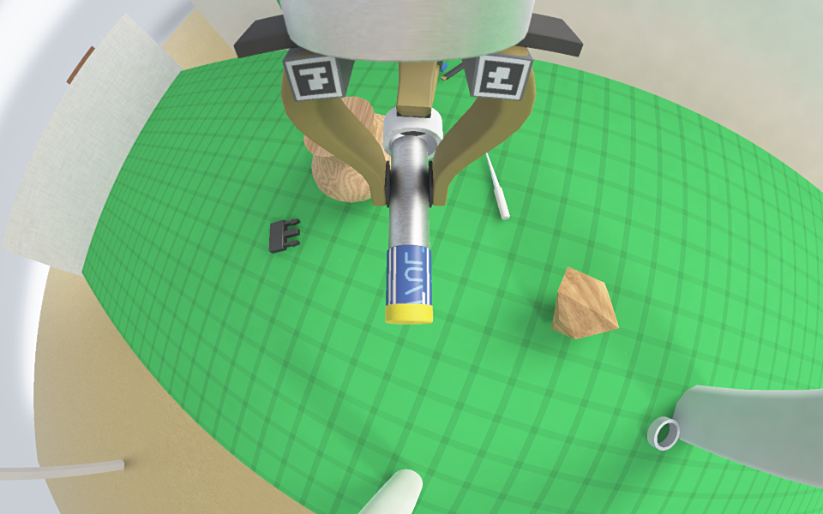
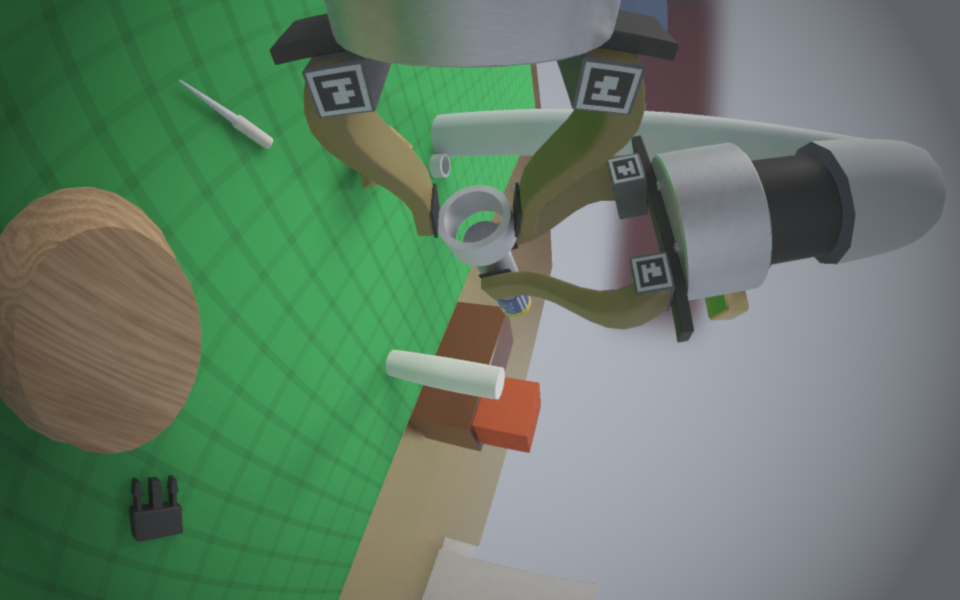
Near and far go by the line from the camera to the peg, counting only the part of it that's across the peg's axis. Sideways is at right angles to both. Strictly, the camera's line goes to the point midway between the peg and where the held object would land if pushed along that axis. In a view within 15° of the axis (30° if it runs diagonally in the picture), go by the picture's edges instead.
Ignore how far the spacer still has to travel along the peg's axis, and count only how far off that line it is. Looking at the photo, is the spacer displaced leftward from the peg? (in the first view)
No
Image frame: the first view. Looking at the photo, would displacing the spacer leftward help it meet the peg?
Yes
